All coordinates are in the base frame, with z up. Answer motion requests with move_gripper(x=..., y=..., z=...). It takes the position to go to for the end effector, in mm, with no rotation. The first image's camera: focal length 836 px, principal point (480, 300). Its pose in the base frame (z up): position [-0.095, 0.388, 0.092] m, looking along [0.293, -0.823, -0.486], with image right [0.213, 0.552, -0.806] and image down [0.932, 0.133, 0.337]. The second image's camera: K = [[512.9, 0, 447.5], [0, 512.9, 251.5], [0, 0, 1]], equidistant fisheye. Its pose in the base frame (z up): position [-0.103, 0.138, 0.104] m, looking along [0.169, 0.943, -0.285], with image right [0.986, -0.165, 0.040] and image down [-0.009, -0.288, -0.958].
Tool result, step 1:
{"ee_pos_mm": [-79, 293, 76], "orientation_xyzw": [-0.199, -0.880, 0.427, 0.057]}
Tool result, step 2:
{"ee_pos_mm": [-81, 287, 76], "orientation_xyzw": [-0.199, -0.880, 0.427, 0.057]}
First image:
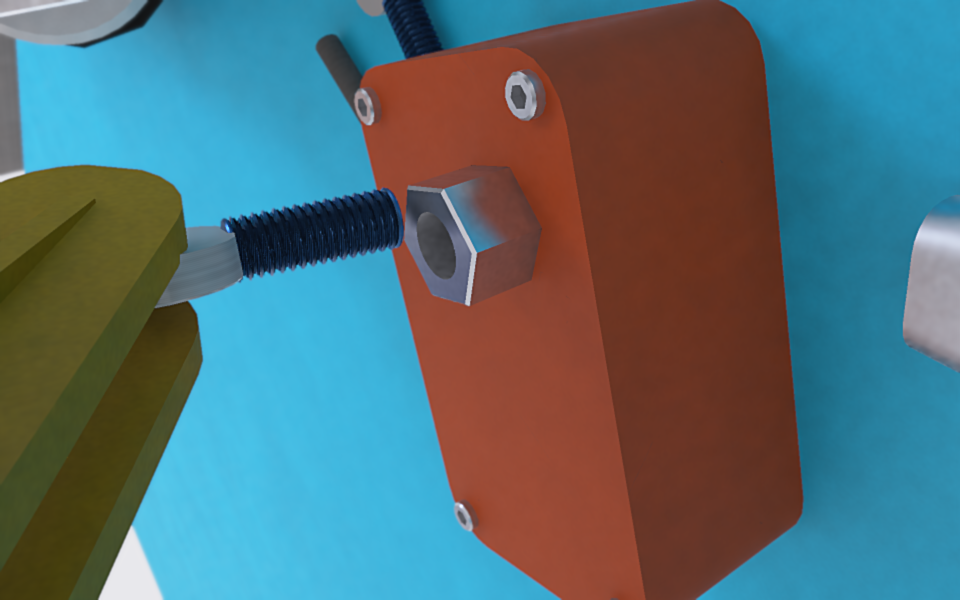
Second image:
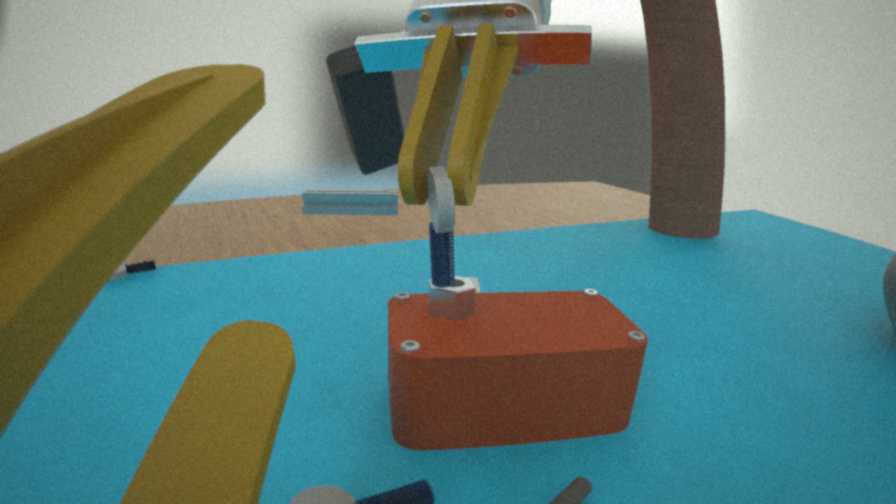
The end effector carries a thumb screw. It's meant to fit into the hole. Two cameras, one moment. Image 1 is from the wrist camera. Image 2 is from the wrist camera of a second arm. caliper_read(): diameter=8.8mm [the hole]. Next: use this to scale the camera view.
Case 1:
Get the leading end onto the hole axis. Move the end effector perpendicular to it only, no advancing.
move_gripper(x=-77, y=292, z=76)
